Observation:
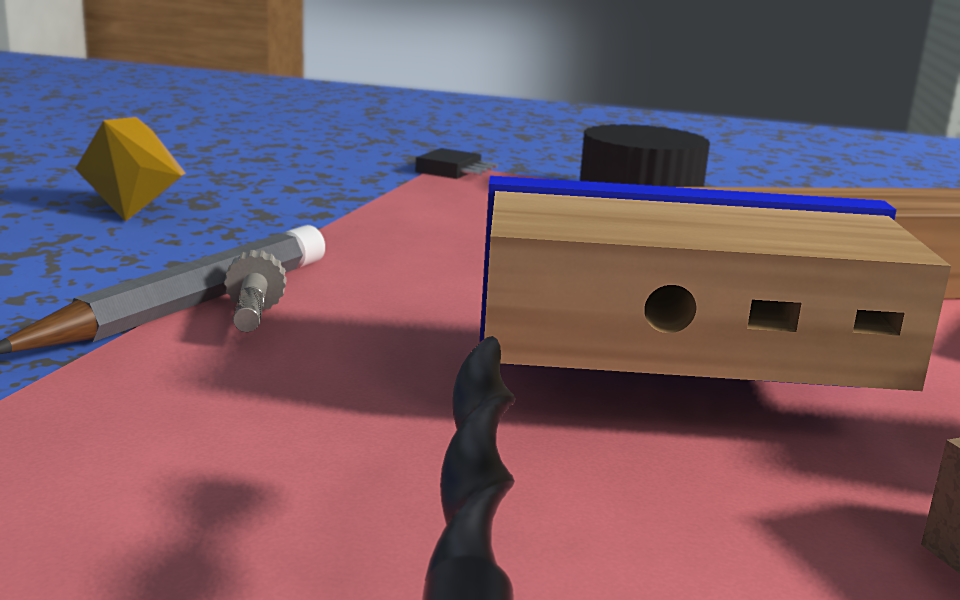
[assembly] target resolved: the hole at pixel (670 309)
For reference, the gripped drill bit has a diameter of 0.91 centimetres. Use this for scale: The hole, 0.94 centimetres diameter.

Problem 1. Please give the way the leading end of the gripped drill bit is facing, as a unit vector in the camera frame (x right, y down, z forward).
[0.04, -0.35, 0.94]
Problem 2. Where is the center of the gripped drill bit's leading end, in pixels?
(487, 362)
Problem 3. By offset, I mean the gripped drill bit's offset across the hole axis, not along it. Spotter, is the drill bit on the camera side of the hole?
Yes
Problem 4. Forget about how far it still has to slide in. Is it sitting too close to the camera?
Yes
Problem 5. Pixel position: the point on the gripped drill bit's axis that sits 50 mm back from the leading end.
(472, 548)
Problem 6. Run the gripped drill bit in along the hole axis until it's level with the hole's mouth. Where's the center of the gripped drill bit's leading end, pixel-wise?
(492, 296)
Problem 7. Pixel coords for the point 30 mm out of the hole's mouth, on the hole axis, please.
(696, 378)
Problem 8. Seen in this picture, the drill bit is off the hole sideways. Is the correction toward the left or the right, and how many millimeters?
Toward the right, 31.6 mm
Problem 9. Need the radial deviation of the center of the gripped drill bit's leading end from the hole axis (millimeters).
32.5 mm
